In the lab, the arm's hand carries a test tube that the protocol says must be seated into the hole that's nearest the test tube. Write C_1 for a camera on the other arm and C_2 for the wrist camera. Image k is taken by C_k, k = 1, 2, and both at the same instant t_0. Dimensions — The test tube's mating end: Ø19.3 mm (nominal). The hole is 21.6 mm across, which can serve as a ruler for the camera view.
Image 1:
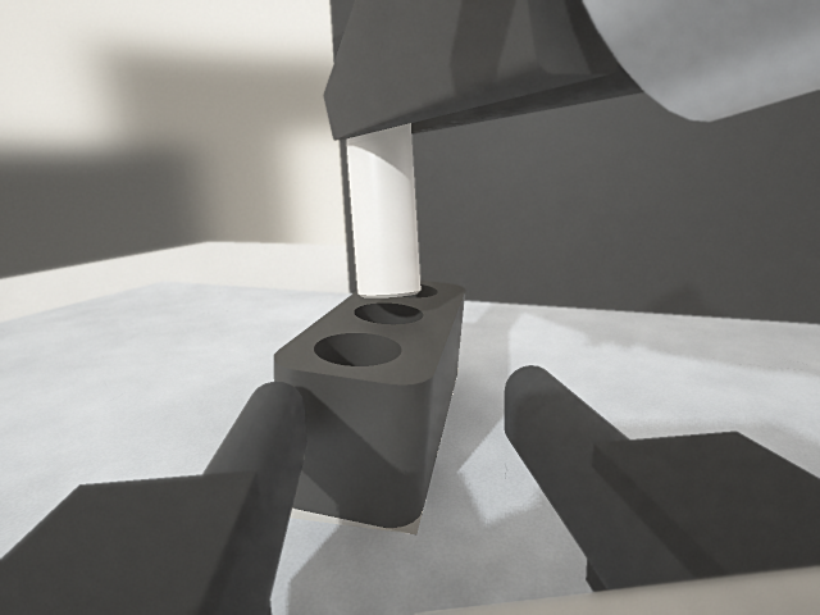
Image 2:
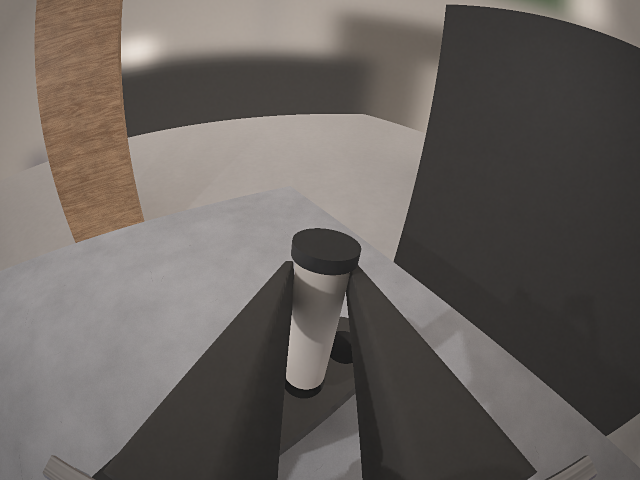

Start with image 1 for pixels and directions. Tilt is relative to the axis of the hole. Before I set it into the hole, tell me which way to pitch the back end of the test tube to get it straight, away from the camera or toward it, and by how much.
Toward the camera by 10°

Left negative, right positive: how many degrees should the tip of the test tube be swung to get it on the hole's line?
-7°

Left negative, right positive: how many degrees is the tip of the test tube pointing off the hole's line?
7°

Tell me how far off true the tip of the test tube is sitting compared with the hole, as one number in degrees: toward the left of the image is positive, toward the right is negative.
-7°
